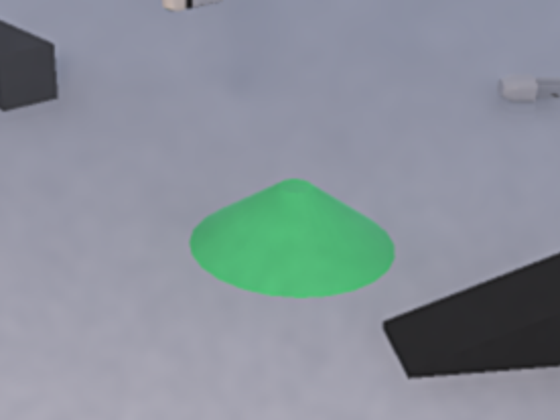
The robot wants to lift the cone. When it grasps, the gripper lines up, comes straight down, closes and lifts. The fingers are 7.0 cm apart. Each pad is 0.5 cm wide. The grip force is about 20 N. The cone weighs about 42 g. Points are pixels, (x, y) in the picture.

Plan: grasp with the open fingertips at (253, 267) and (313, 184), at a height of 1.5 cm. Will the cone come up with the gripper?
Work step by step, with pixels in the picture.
Way in: clear.
The fingers overlap it by 0.9 cm from their tips.
They meet a corner or a slope.
That's too steep for friction to hold.
Answer: No
